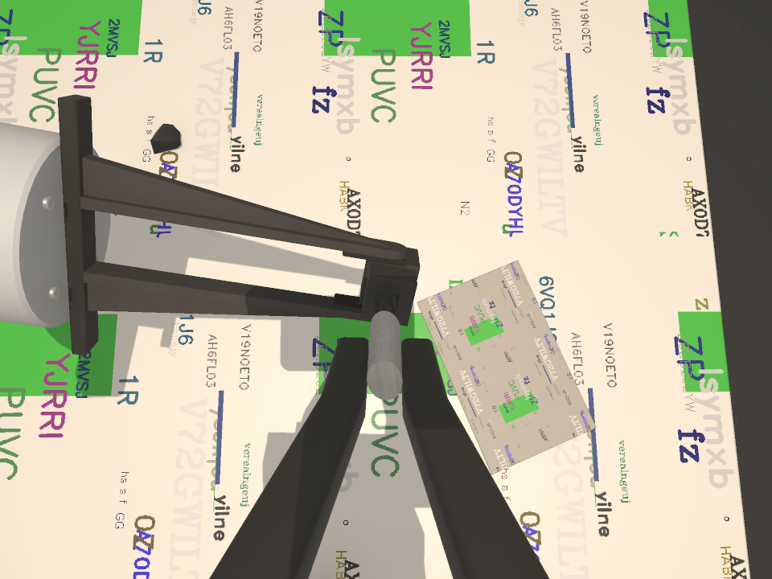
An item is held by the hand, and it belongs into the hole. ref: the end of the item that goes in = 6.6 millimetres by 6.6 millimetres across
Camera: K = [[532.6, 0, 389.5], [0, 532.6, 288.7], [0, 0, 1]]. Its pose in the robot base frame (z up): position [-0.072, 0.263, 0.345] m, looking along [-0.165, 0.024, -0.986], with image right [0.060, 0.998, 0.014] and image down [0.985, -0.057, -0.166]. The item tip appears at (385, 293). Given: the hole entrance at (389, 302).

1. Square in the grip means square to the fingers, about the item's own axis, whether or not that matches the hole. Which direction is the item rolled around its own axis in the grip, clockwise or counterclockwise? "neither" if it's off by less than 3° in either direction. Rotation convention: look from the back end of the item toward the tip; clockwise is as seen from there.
Counterclockwise
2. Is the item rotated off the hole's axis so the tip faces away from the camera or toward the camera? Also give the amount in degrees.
Away, 0.7°
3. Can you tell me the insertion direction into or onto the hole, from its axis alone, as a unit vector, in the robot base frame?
[-0.55, 0.05, -0.83]
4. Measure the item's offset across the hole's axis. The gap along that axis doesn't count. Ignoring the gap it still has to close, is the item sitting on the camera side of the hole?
Yes
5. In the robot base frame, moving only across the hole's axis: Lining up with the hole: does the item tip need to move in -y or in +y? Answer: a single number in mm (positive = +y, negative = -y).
+1.1
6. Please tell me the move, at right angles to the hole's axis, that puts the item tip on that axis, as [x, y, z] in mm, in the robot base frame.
[3.2, 1.1, -2.0]
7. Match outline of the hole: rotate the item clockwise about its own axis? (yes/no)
Yes
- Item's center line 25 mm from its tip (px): (385, 323)
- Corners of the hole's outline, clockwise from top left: (381, 291), (400, 295), (396, 312), (377, 308)
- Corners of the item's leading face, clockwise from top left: (375, 286), (393, 284), (395, 300), (378, 302)
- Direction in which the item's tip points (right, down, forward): [0.00, -0.40, 0.92]
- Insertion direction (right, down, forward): [0.00, -0.41, 0.91]
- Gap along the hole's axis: 0.2 mm
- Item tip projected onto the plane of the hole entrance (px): (385, 293)
